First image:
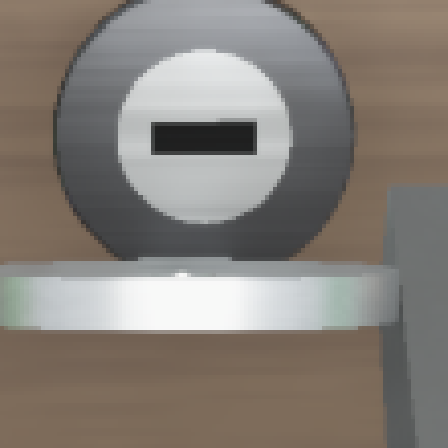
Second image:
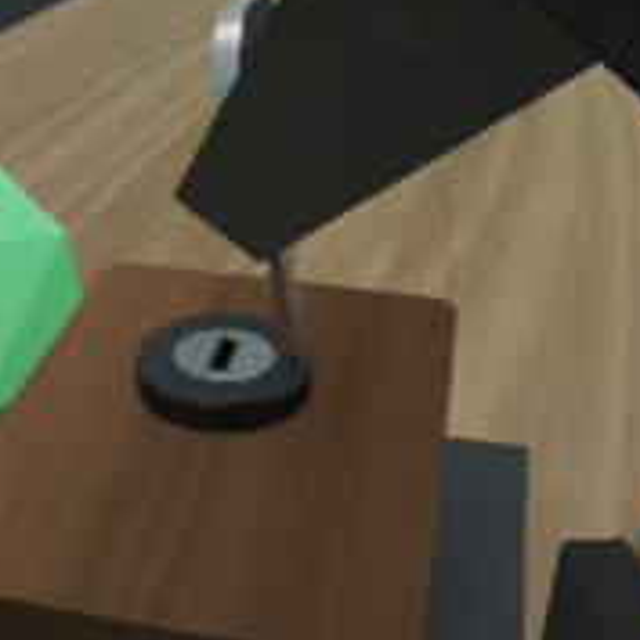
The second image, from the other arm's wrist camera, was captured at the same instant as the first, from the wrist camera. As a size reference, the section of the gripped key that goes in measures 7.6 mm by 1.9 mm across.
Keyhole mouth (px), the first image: (204, 137)
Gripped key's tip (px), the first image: (190, 267)
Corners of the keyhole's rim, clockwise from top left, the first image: (150, 121), (257, 120), (257, 153), (151, 154)
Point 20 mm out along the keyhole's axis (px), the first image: (202, 181)
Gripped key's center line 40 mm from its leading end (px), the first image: (183, 296)
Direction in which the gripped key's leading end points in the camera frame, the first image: [0.00, -0.03, 1.00]
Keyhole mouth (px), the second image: (224, 354)
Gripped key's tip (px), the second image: (297, 361)
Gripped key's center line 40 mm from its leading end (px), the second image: (253, 68)
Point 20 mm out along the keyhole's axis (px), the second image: (225, 219)
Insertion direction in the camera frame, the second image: [0.00, 0.87, 0.50]
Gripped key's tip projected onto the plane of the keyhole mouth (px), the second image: (297, 368)
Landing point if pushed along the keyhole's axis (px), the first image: (190, 264)

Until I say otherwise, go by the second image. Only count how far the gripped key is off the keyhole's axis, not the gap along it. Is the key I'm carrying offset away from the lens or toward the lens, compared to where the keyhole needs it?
It's offset toward the lens.

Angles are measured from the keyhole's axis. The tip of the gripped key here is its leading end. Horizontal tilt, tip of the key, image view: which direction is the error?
Right

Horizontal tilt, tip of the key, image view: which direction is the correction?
Left

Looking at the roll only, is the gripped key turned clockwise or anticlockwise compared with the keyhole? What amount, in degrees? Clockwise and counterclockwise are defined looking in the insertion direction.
0°

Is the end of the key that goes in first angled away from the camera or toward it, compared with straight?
toward

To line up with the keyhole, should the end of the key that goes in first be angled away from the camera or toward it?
away

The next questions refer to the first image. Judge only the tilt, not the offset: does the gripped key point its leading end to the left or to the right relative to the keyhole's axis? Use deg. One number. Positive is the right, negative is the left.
0
